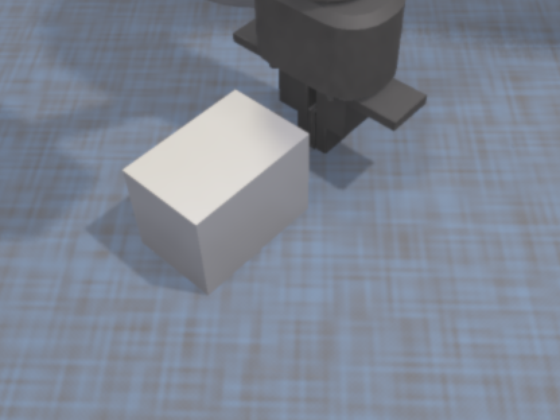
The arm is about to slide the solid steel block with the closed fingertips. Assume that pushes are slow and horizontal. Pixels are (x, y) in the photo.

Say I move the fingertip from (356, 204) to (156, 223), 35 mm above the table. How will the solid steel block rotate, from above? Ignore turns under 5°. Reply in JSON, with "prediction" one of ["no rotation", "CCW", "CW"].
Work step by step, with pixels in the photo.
In the photo, it goes mostly left.
The center of mass is at (222, 190). Projected to the push's height, it's at (220, 174).
The push's line passes below the center of mass.
Pushing left, below the center of mass, turns it clockwise.
Answer: {"prediction": "CW"}
